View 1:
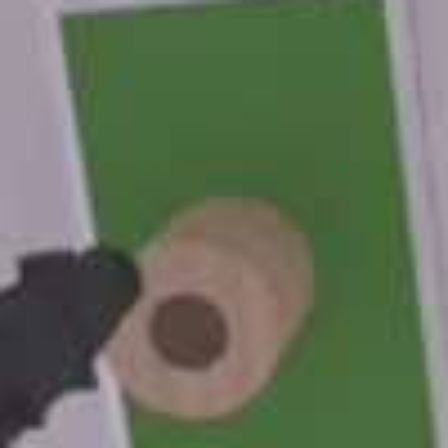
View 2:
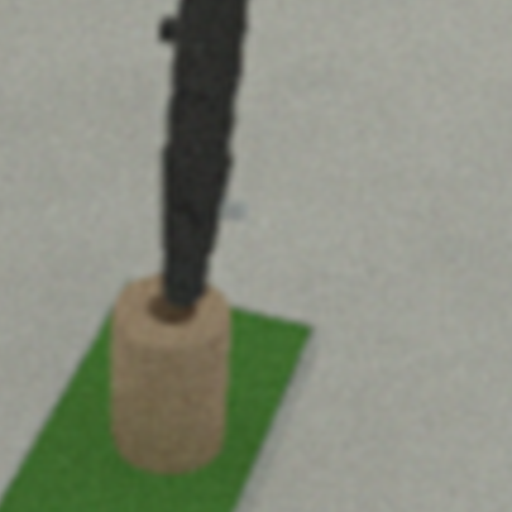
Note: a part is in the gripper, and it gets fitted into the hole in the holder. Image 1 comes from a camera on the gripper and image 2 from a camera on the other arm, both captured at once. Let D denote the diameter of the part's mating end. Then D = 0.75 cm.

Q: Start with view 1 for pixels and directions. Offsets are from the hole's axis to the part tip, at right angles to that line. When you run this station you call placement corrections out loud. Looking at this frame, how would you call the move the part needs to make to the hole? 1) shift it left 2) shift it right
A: 2
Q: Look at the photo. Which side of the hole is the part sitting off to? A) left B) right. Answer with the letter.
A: A
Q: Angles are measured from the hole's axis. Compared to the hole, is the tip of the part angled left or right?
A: Right.
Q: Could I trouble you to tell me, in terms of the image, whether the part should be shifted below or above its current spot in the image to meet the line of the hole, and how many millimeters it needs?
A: Below, 8.3 mm
